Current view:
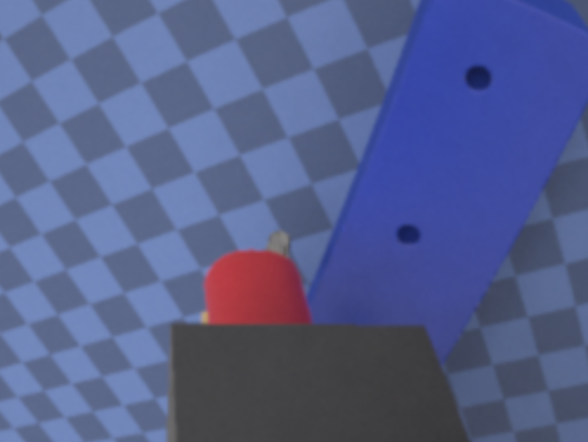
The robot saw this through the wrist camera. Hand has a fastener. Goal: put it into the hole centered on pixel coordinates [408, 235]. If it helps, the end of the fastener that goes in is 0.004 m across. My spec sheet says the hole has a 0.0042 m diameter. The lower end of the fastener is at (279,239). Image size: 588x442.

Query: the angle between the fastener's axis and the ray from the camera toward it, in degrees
33
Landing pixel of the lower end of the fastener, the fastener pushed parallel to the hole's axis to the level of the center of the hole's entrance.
(286,220)
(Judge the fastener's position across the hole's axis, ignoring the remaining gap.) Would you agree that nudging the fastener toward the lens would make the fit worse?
No
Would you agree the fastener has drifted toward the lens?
No
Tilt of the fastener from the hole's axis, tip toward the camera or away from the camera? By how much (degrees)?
Unclear from this view: probably between 28° toward and 15° away. I'd look again from closer, or from another side.
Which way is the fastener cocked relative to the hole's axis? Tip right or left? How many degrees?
Can't tell exactly from this view: probably between 19° left and 18° right. I'd look again from closer, or from another side.
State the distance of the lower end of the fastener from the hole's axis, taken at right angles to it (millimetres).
22
